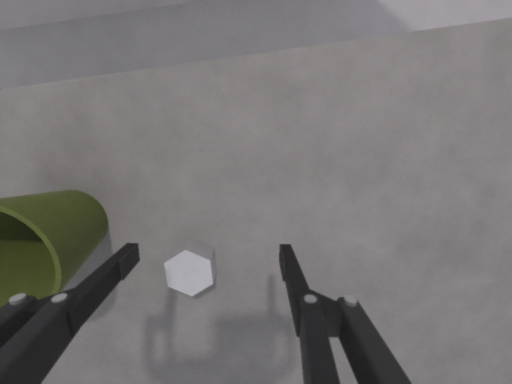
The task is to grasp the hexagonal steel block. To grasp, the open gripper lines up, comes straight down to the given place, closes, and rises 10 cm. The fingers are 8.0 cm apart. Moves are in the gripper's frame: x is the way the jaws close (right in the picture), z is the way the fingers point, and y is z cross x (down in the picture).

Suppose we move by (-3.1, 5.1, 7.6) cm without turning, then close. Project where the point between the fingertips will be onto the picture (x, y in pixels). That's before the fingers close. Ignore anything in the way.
(190, 263)

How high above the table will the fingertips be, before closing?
1.4 cm

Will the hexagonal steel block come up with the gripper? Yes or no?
Yes

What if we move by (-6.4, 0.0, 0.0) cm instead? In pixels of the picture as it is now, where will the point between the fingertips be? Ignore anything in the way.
(96, 251)

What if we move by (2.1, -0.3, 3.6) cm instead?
(246, 223)

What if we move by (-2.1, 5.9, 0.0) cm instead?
(179, 337)

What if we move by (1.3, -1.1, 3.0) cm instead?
(236, 216)

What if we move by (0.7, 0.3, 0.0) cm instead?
(221, 257)

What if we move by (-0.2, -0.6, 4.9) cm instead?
(217, 213)

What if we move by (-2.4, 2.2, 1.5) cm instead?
(176, 271)

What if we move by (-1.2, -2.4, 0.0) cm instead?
(186, 211)
